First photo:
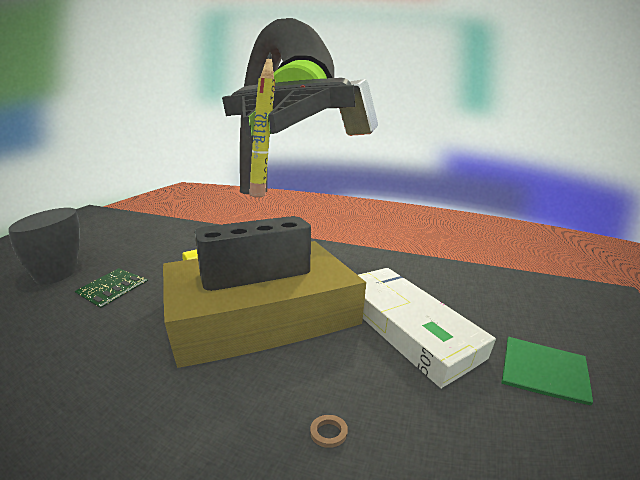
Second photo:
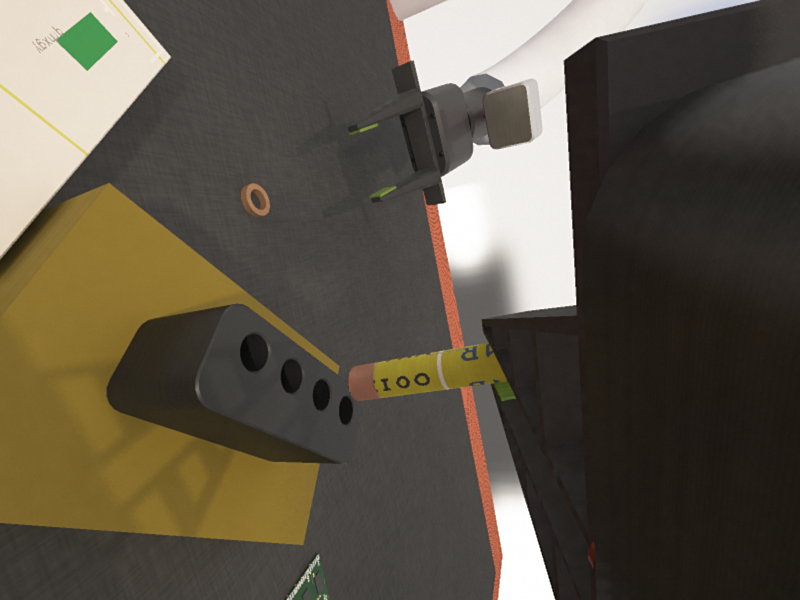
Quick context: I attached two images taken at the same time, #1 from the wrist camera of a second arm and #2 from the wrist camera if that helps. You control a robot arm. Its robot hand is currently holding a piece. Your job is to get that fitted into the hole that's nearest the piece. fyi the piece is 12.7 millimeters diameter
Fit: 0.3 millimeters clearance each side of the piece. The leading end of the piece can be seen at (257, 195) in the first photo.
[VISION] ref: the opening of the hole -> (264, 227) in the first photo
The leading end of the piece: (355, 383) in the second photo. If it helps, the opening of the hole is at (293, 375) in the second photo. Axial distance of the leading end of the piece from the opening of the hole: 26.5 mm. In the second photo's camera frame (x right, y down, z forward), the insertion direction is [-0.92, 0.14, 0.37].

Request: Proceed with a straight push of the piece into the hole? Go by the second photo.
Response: No. Tilt the piece's tail end 4° toward the bottom of the picture and 3° away from the viewer, pivoting on its leading end. Shift the piece 4.5 mm toward the top of the picture and 2.7 mm toward the viewer. Then guide it straight in.
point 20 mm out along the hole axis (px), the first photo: (263, 203)
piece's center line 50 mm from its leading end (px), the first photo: (261, 133)
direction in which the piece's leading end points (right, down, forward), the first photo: [-0.11, 0.92, 0.37]
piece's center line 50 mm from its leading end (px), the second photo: (488, 363)
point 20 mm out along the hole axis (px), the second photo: (336, 372)
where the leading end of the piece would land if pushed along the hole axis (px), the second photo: (297, 387)
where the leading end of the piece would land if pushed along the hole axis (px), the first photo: (258, 227)

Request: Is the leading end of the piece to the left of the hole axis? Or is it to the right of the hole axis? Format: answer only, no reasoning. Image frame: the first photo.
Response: left

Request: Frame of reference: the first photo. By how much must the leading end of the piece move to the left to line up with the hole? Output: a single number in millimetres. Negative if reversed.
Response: -5.0
